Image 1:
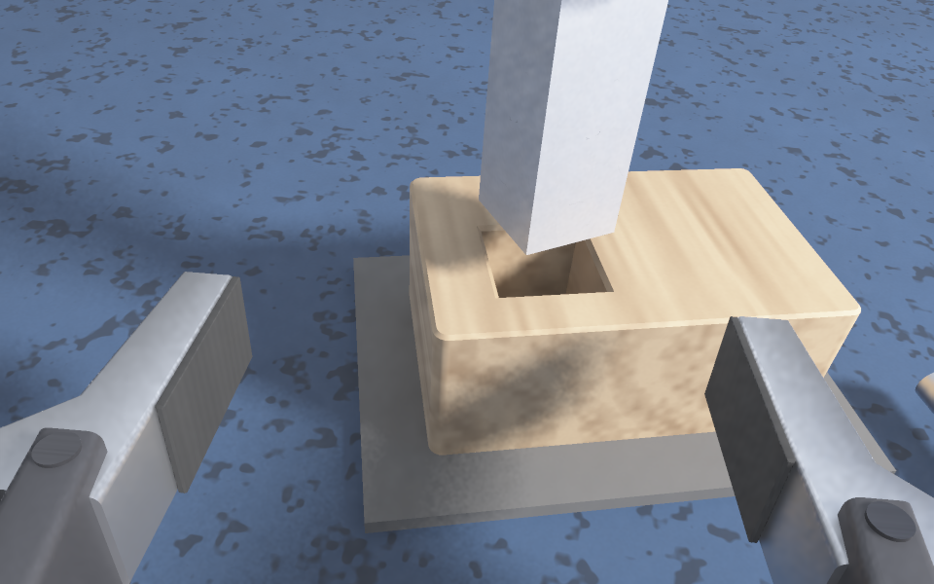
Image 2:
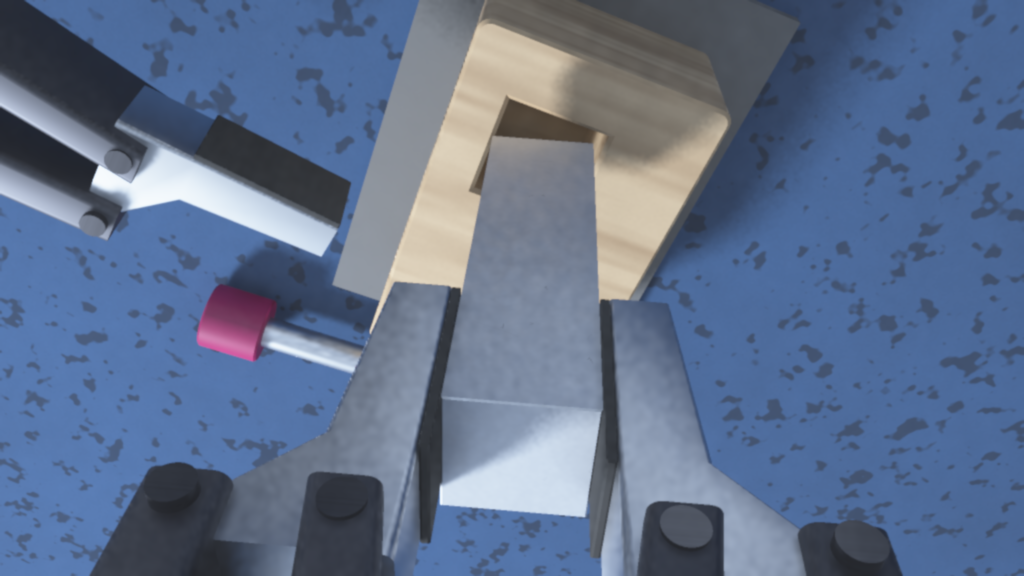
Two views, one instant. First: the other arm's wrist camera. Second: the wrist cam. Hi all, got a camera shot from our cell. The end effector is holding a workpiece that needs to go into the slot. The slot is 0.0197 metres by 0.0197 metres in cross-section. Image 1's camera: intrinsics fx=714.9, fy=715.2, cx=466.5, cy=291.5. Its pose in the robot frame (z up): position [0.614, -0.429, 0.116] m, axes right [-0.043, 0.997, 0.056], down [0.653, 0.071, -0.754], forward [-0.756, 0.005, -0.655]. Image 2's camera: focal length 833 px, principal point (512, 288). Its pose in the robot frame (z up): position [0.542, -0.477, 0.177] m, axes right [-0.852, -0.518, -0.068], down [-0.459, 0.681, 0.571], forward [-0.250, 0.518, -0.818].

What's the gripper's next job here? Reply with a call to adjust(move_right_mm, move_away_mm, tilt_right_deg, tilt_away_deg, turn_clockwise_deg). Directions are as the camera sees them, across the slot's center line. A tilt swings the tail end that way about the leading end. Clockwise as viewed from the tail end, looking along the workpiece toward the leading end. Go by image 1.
adjust(0.7, 0.1, 0, 0, 18)
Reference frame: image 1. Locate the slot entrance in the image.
(542, 257)
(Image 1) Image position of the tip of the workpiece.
(544, 216)
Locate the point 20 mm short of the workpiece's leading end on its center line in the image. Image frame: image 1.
(560, 112)
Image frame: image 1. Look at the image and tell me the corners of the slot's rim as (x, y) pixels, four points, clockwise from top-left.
(481, 227), (579, 223), (608, 288), (499, 294)
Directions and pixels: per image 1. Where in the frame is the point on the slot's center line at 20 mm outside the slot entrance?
(557, 162)
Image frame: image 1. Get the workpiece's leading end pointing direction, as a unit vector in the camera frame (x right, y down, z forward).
[-0.06, 0.76, 0.65]
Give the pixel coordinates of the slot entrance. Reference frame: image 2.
(539, 164)
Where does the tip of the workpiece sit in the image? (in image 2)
(539, 184)
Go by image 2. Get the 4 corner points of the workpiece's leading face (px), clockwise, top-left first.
(492, 135), (593, 143), (583, 229), (489, 222)
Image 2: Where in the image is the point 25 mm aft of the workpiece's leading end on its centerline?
(533, 260)
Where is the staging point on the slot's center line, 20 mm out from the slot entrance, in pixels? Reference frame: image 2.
(534, 217)
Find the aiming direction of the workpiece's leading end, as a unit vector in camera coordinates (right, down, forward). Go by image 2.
[0.06, -0.57, 0.82]
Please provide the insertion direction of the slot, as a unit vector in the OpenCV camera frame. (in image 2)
[0.07, -0.57, 0.82]
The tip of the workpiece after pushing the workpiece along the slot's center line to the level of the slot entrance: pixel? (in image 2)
(541, 161)
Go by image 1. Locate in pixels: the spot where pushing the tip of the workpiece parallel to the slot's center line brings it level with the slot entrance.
(538, 256)
